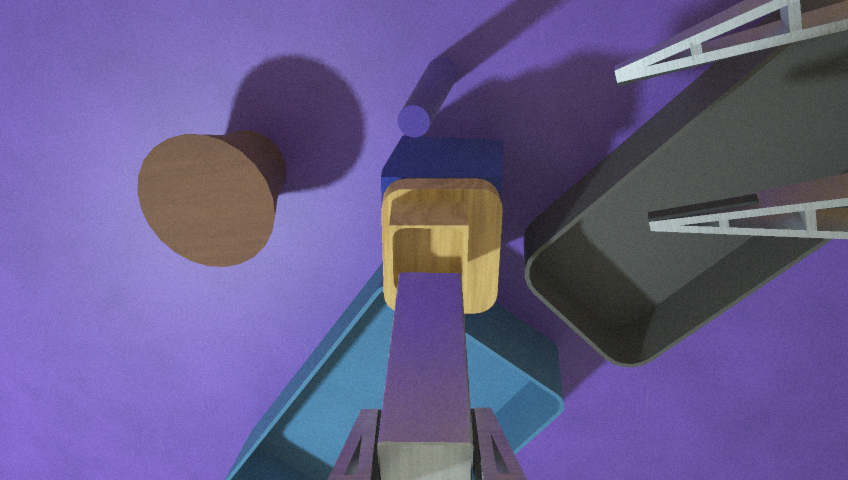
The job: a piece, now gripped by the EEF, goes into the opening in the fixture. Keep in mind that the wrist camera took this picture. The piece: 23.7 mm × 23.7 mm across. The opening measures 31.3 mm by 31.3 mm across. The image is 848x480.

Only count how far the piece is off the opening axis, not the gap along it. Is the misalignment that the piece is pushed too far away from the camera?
No

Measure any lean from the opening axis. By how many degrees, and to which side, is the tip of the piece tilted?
2° to the right
